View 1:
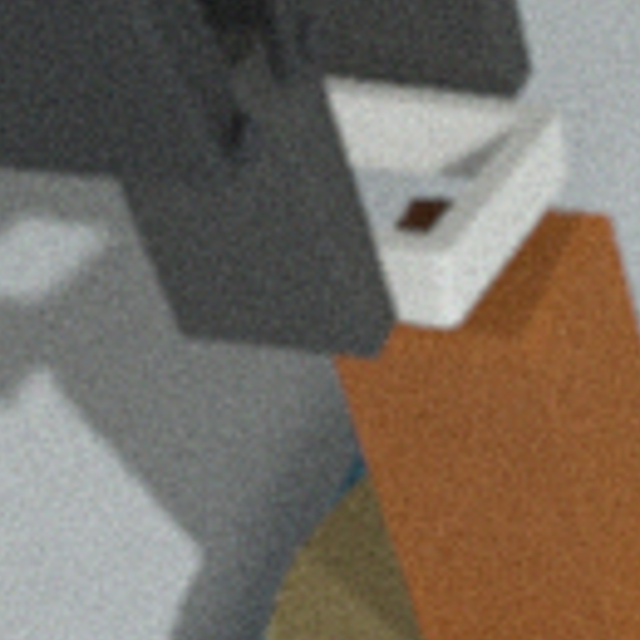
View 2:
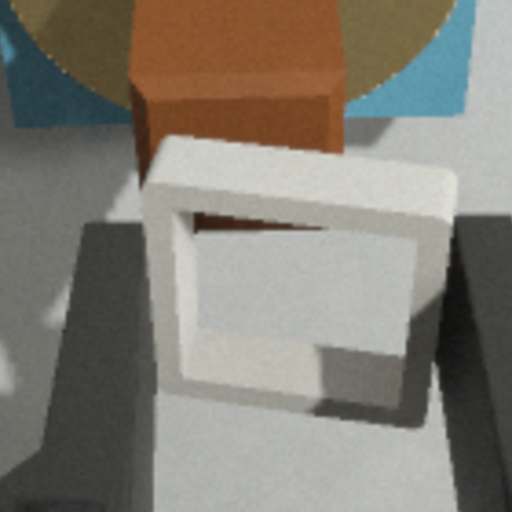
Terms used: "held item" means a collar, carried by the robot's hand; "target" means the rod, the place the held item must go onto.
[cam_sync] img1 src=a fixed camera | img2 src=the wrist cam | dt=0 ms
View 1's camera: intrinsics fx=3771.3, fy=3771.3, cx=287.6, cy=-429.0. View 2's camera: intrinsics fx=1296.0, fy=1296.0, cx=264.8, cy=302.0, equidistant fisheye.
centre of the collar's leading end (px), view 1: (375, 230)
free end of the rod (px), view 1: (467, 265)
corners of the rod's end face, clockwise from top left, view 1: (416, 195), (584, 210), (521, 339), (348, 321)
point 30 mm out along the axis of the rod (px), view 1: (403, 51)
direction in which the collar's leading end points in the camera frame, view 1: [0.11, 0.94, 0.33]
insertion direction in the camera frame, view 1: [0.25, 0.84, 0.49]
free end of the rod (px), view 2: (240, 167)
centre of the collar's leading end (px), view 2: (304, 263)
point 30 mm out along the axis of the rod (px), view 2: (244, 361)
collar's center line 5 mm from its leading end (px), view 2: (296, 292)
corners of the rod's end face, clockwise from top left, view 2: (146, 100), (329, 95), (325, 228), (158, 233)
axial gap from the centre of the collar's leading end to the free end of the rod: 10.7 mm
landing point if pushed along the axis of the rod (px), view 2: (299, 200)
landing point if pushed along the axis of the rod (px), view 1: (398, 305)
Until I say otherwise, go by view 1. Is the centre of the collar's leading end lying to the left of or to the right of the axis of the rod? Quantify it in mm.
8.4 mm left
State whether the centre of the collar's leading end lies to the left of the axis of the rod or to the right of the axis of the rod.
left
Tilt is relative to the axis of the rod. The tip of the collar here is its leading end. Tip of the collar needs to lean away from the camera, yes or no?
Yes
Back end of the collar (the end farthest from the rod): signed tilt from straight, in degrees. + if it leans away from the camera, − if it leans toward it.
9°
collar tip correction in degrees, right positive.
9
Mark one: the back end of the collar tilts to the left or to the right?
right
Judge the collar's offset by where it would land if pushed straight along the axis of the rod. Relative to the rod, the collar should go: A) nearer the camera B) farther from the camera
B
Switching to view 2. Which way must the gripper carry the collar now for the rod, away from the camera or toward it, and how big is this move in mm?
Toward the camera, 5.7 mm.
